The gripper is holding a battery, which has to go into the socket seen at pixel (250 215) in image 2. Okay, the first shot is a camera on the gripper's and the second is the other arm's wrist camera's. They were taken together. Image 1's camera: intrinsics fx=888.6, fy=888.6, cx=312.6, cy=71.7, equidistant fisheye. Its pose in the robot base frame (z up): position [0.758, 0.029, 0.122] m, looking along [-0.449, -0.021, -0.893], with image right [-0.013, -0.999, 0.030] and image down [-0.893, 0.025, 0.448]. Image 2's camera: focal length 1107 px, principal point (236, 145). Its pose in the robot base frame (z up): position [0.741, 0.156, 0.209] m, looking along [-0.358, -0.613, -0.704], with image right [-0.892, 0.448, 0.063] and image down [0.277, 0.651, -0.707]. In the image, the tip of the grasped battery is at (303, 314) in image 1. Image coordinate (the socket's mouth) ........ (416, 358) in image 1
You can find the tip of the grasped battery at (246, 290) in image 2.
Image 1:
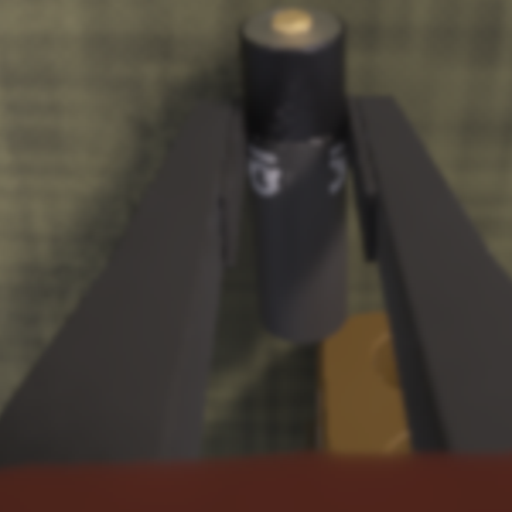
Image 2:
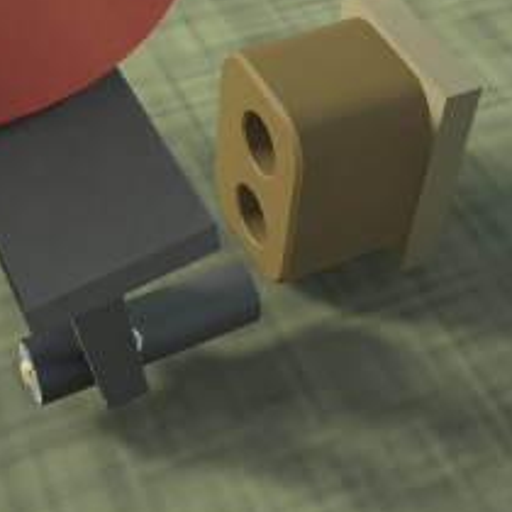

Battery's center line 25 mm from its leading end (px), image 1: (298, 185)
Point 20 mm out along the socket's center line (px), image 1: (424, 267)
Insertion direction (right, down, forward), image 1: [0.01, 0.89, 0.45]
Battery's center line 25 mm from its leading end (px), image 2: (142, 330)
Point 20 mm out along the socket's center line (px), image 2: (172, 241)
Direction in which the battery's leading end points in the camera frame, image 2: [0.89, -0.29, 0.36]
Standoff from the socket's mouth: 1.06 cm
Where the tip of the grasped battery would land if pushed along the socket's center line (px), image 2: (288, 275)
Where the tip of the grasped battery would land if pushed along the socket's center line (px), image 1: (304, 360)
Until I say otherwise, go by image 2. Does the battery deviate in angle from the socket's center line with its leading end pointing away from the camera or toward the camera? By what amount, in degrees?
0°
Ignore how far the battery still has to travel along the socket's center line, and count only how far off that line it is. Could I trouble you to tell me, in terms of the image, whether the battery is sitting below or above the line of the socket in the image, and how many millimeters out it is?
Below, 15.7 mm
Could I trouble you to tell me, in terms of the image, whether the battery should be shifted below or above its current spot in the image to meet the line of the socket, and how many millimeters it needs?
Above, 15.7 mm
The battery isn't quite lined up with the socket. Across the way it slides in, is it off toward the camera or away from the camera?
toward
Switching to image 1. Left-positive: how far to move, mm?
-18.8 mm
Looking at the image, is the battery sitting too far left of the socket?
Yes
